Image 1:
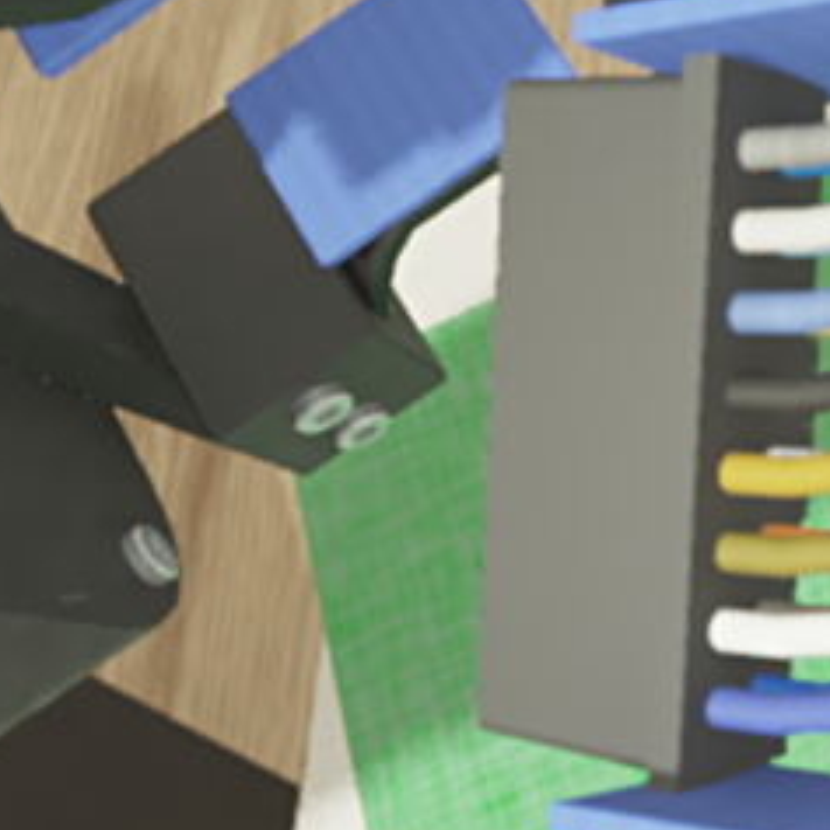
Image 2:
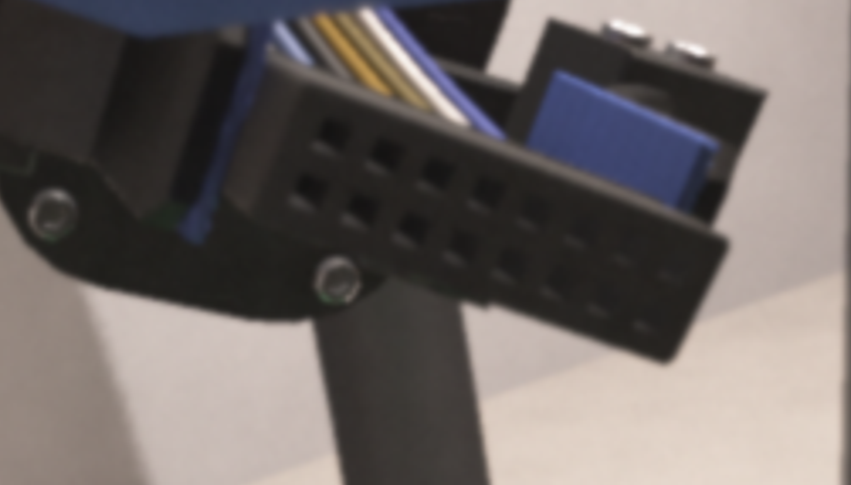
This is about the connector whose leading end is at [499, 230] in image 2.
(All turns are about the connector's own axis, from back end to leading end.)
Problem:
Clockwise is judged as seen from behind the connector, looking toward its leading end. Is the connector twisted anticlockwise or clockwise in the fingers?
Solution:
anticlockwise
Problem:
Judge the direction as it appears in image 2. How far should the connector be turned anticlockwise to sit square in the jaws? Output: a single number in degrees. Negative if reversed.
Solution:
5
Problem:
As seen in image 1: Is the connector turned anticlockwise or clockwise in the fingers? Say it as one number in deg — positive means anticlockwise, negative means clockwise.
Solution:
5
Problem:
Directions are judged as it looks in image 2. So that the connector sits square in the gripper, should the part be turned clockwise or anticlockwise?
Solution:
anticlockwise
